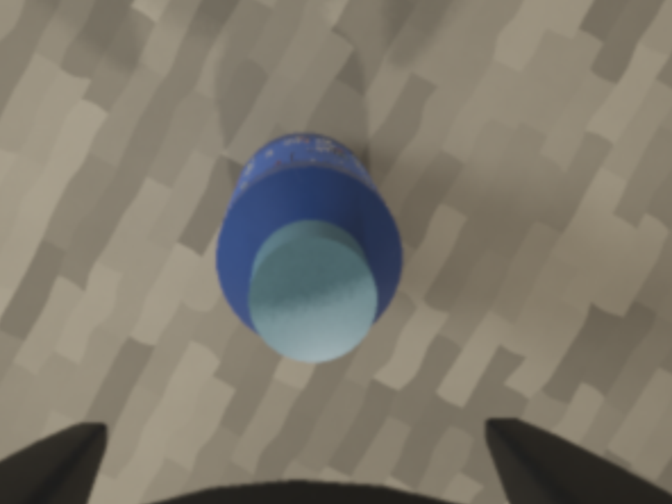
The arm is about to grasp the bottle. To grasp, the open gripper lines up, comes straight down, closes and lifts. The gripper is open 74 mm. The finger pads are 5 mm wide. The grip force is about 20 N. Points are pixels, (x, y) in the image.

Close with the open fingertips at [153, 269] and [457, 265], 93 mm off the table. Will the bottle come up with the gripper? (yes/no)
yes
